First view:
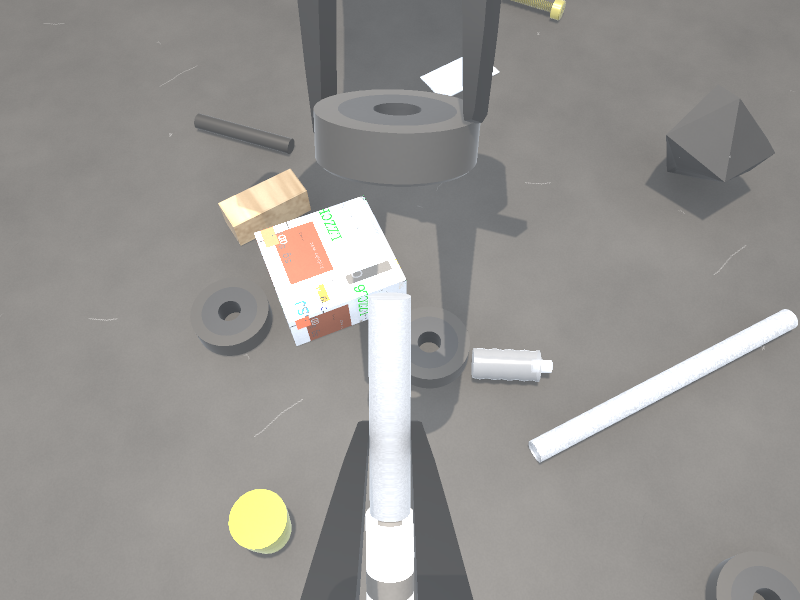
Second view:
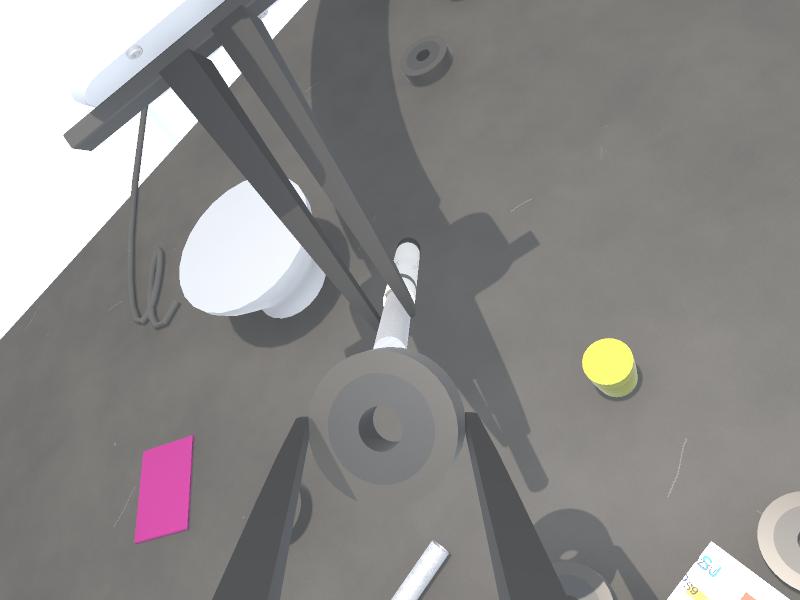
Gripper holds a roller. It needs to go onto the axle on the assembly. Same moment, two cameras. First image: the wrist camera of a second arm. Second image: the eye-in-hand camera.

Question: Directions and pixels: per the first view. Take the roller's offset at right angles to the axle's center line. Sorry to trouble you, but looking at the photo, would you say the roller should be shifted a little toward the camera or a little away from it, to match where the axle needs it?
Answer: toward
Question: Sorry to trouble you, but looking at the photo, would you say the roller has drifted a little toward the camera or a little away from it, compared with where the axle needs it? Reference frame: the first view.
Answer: away
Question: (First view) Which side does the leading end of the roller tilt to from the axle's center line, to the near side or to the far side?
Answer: Far side
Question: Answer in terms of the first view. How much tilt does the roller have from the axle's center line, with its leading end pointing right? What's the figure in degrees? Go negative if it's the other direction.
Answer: -1
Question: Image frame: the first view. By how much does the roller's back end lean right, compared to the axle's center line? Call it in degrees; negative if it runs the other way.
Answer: 1
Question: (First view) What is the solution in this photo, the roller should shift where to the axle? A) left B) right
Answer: A
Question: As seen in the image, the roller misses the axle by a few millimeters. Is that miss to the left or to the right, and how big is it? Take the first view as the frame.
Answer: To the right, 1 mm
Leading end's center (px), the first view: (396, 159)
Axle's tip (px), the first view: (389, 296)
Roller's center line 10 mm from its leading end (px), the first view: (397, 113)
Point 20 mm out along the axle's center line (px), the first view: (389, 203)
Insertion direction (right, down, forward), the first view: [0.00, 0.98, 0.19]
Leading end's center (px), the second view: (393, 420)
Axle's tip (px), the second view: (389, 352)
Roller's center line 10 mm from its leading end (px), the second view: (381, 428)
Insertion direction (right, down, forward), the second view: [0.06, -0.27, 0.96]
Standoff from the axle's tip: 29 mm
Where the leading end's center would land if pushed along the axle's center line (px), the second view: (399, 373)
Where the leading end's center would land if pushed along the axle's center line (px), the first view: (396, 290)
